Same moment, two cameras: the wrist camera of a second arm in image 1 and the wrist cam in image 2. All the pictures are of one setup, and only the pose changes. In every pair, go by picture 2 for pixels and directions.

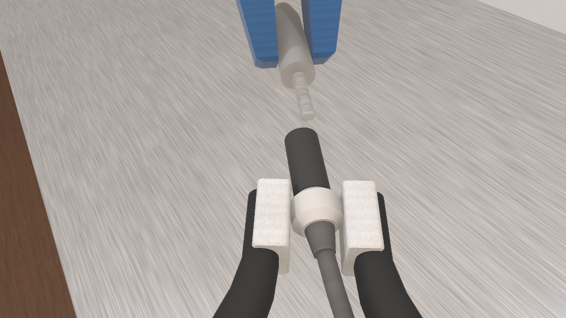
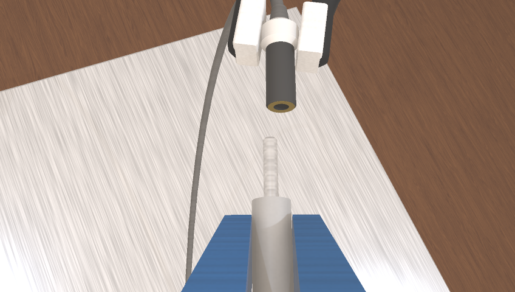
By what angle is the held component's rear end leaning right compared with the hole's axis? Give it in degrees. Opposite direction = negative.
1
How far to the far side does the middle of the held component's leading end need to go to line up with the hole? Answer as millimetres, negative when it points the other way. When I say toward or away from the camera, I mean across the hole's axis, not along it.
-1.2
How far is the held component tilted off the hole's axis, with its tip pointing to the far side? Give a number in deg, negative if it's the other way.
1

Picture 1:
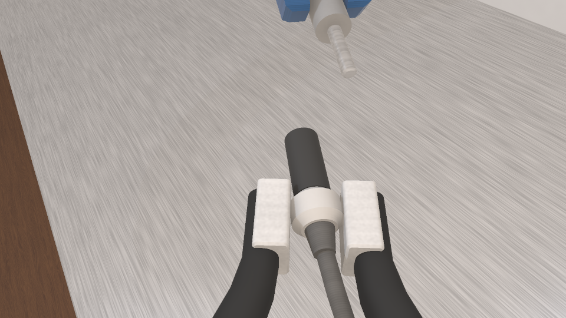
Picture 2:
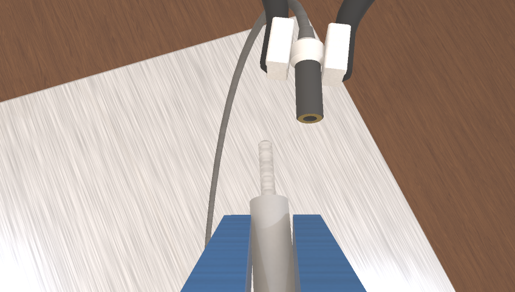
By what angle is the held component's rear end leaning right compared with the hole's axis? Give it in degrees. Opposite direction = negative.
4
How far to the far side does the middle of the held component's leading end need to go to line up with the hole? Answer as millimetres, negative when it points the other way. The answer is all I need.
10.8
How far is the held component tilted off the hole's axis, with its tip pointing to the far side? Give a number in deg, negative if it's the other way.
7

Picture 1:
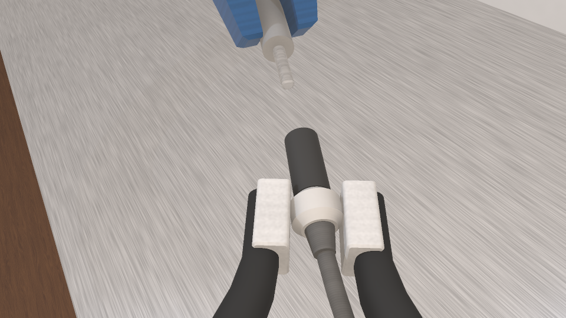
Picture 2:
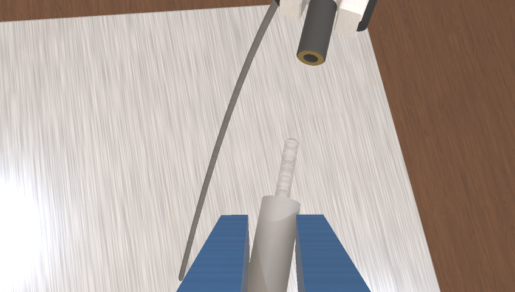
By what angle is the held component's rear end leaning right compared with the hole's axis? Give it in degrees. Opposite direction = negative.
3
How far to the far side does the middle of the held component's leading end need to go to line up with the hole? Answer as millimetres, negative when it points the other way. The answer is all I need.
-3.0
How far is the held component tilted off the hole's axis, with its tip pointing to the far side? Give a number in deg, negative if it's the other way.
2

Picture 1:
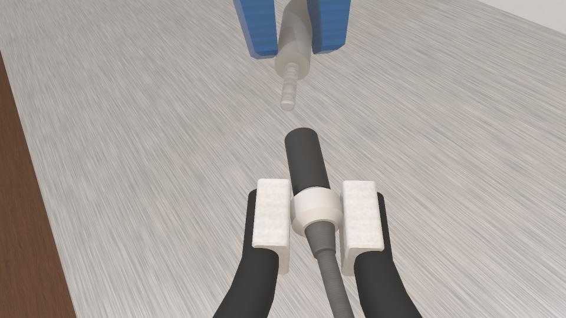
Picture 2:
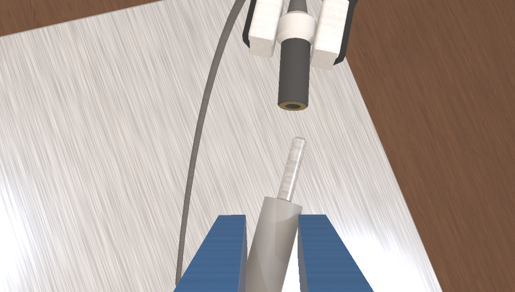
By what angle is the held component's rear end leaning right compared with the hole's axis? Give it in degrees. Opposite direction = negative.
-12
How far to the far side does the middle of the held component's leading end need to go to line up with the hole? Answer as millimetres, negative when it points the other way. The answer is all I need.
2.2
